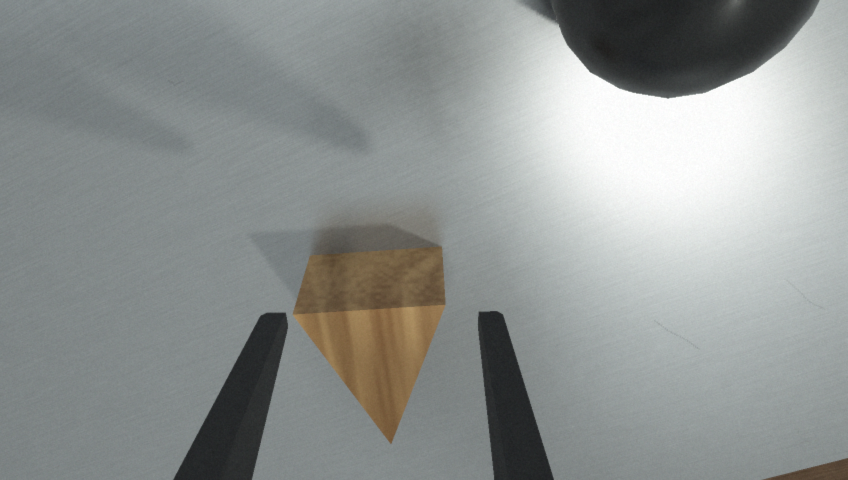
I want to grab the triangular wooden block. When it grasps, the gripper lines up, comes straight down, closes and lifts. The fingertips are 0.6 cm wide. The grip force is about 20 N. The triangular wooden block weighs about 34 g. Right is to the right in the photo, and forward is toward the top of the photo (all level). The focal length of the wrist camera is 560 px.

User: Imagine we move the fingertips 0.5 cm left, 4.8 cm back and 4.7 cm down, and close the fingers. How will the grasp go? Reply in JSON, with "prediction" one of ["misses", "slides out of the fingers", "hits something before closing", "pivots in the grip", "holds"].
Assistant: {"prediction": "holds"}

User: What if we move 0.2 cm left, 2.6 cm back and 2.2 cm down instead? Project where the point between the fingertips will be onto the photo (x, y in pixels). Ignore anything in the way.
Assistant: (383, 335)

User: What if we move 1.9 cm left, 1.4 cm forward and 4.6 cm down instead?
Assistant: (329, 188)

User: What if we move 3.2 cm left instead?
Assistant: (256, 319)

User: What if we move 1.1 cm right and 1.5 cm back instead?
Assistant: (425, 360)

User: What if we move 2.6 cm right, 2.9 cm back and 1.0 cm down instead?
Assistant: (475, 369)

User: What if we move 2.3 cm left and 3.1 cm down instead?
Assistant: (310, 252)

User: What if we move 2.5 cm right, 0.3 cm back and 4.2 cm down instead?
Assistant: (467, 241)

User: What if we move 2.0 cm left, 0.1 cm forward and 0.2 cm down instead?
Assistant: (304, 313)
